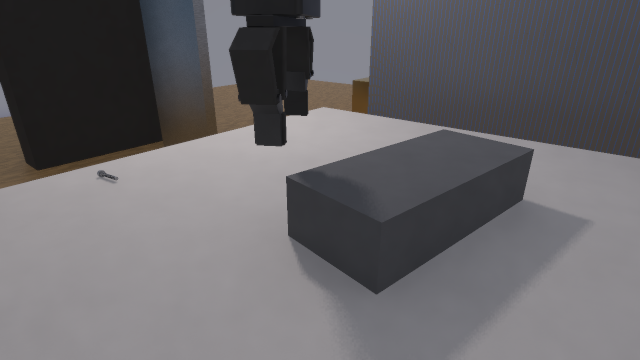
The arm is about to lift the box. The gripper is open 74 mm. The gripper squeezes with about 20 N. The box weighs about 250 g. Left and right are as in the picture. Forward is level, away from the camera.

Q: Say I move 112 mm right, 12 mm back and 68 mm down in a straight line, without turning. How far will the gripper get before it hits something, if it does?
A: About 72 mm
